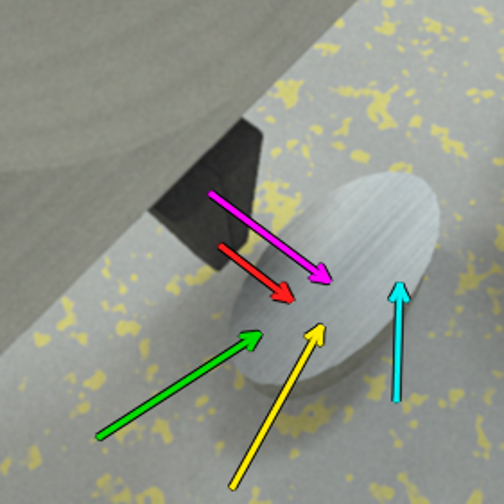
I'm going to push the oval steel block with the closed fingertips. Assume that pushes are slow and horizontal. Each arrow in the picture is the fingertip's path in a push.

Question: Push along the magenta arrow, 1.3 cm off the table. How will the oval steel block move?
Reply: It slides along with almost no turn.
